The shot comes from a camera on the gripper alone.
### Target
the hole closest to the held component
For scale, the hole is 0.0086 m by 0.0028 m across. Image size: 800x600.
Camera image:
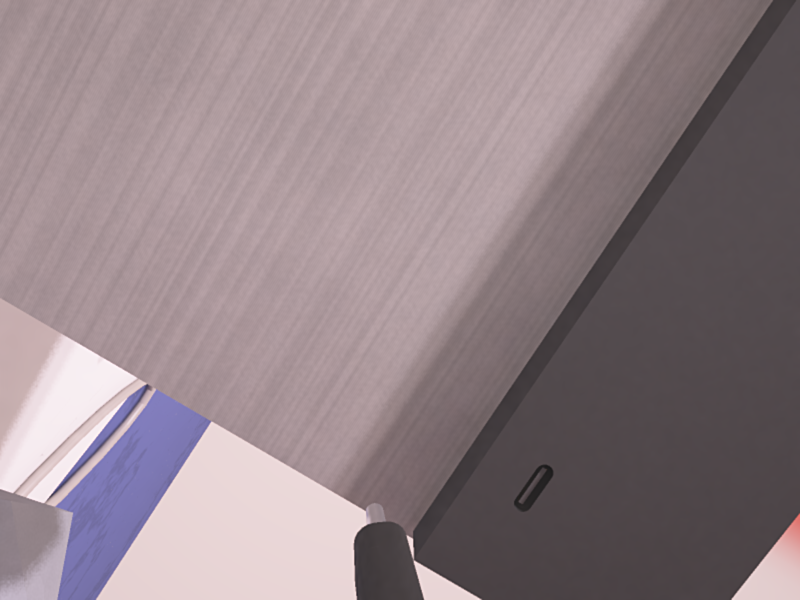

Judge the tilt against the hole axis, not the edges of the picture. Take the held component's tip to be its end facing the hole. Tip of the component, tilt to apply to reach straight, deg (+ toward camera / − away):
-3.5°
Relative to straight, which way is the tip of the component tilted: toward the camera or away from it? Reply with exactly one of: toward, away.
toward
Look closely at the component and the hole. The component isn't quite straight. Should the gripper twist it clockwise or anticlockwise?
clockwise
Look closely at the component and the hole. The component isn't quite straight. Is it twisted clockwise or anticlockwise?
anticlockwise
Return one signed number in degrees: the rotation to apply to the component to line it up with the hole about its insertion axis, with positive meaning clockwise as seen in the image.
32.7
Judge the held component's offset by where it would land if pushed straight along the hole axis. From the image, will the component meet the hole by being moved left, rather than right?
No
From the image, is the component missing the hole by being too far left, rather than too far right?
Yes
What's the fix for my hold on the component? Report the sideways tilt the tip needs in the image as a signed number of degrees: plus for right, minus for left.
9.1°
